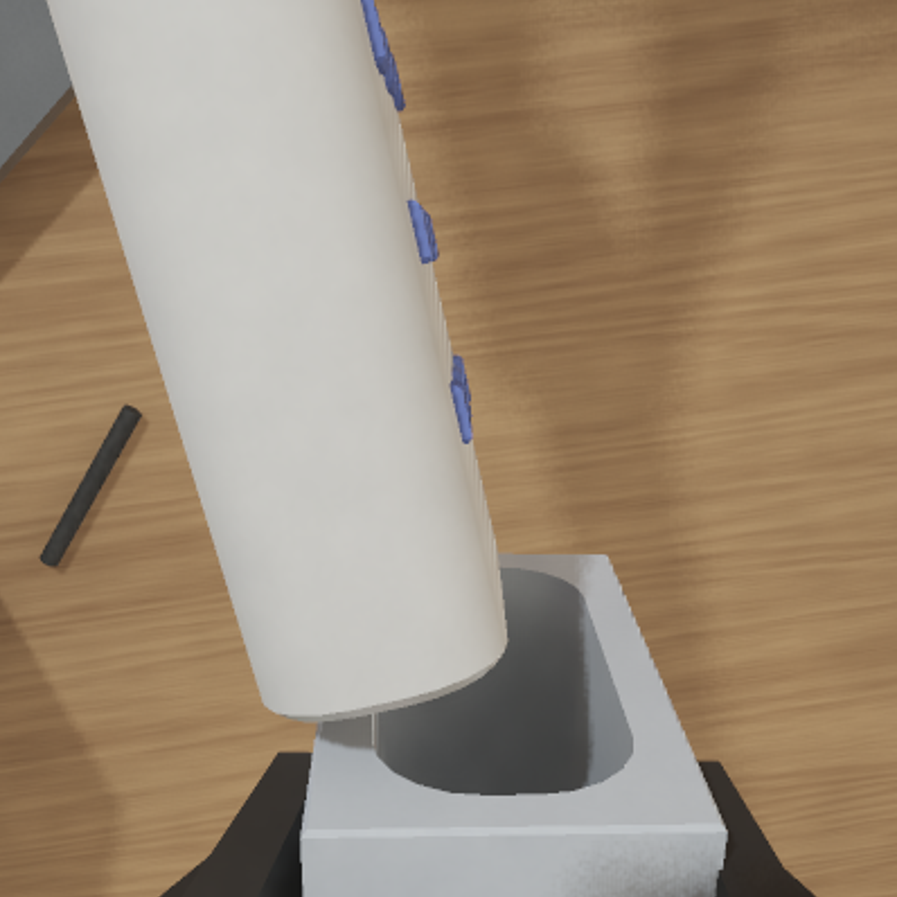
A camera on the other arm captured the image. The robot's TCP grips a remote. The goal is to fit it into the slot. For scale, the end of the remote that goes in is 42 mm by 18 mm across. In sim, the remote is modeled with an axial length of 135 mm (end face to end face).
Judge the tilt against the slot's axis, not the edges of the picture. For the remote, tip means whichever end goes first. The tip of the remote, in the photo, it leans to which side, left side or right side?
right
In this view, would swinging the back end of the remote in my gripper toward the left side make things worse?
Yes
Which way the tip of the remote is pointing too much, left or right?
It points too much to the right.
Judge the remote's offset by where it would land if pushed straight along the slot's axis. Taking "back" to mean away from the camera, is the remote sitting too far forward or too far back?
too far forward
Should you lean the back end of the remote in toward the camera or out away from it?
toward
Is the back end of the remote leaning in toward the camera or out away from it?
away
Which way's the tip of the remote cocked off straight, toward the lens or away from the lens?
Toward
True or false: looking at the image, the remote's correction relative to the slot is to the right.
True
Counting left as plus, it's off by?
8.0 mm
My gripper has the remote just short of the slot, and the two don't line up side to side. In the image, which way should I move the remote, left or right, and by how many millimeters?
Right, 8.0 mm
